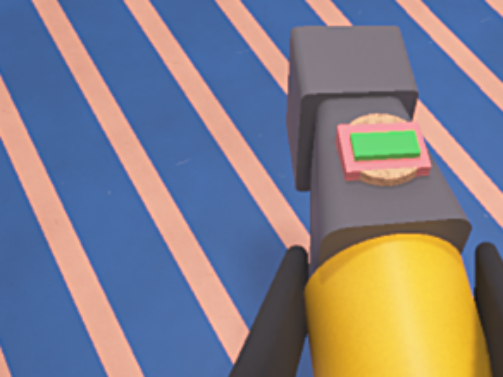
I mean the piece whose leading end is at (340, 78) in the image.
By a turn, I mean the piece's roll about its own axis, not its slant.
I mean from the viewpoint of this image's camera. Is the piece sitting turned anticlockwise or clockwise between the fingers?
clockwise
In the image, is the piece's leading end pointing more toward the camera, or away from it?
away
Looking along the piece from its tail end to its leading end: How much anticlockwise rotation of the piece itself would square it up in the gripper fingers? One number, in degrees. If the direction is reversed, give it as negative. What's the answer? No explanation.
9
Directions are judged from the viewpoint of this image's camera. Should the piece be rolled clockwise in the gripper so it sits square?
no
